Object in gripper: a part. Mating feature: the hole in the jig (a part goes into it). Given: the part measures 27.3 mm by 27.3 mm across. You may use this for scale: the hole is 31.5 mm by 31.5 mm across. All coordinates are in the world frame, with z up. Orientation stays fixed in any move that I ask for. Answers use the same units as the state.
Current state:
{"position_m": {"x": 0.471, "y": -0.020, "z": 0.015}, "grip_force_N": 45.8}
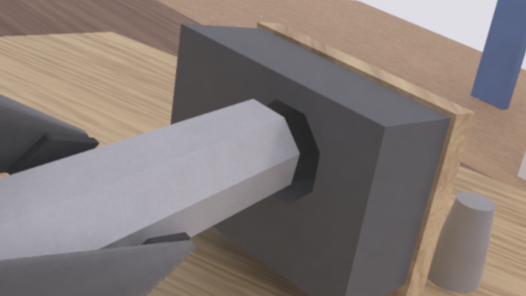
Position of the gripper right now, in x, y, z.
{"x": 0.471, "y": -0.020, "z": 0.015}
